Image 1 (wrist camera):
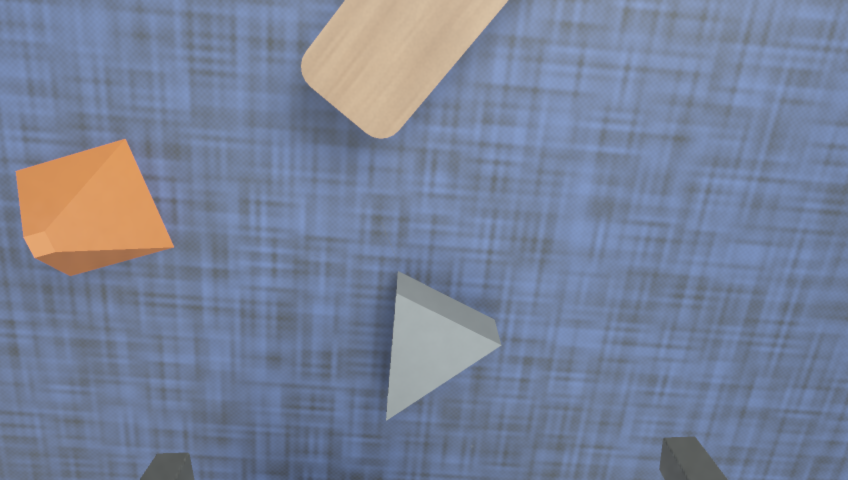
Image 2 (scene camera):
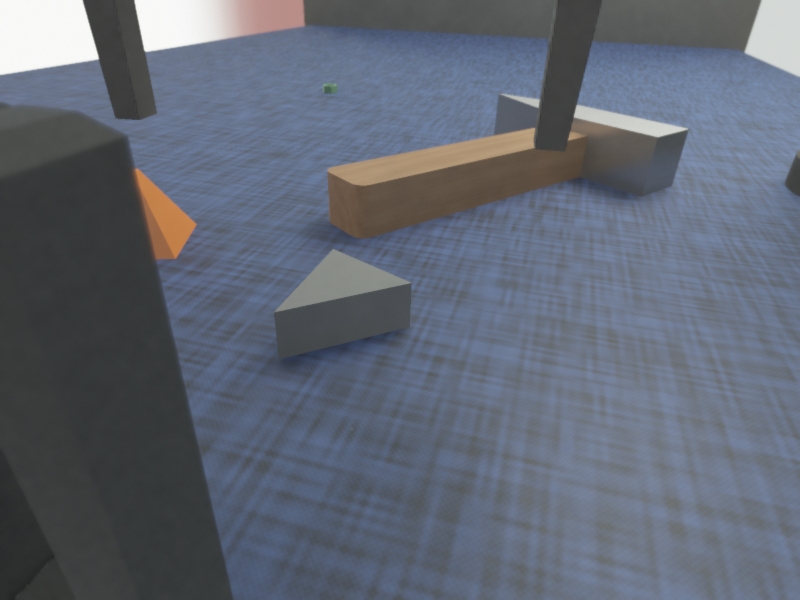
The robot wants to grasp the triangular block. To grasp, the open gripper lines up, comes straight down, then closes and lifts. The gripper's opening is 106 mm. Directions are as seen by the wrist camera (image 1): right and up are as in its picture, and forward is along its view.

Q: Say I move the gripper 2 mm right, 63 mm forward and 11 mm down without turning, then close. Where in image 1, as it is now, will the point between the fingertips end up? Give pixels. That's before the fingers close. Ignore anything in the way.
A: (433, 426)

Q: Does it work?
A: No.
